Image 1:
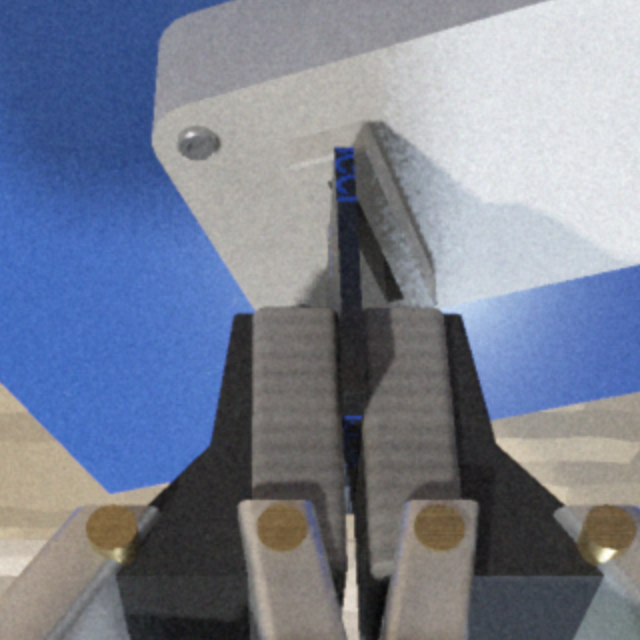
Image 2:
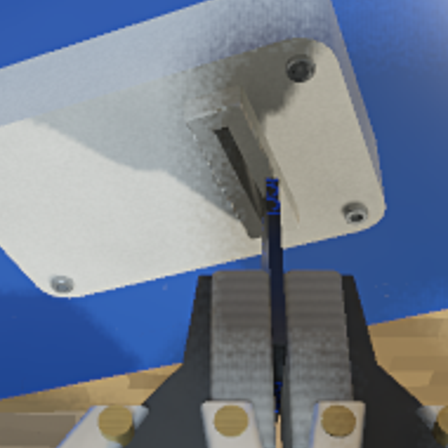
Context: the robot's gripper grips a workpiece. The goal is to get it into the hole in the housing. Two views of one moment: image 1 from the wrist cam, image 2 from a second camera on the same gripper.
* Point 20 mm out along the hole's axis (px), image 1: [376, 379]
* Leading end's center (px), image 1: [338, 219]
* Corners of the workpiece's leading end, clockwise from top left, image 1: [334, 145], [353, 145], [343, 284], [325, 284]

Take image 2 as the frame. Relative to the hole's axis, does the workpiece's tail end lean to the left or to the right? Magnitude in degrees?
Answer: 0.0 degrees
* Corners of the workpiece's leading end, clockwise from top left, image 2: [265, 177], [278, 177], [271, 268], [260, 268]
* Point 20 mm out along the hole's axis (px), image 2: [248, 273]
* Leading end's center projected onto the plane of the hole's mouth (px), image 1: [338, 198]

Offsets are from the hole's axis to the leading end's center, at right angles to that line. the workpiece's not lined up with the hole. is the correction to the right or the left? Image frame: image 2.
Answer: to the left

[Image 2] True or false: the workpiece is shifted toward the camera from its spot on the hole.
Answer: False
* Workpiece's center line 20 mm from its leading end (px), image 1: [344, 361]
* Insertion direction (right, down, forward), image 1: [0.00, -0.82, 0.58]
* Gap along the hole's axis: 3.4 mm

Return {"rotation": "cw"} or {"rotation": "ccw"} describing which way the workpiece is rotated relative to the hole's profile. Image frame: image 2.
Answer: {"rotation": "cw"}

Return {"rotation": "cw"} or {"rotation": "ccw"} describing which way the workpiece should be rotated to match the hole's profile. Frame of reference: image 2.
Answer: {"rotation": "ccw"}
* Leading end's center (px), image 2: [268, 226]
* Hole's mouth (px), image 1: [368, 243]
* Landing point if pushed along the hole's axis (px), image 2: [268, 211]
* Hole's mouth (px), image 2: [246, 178]
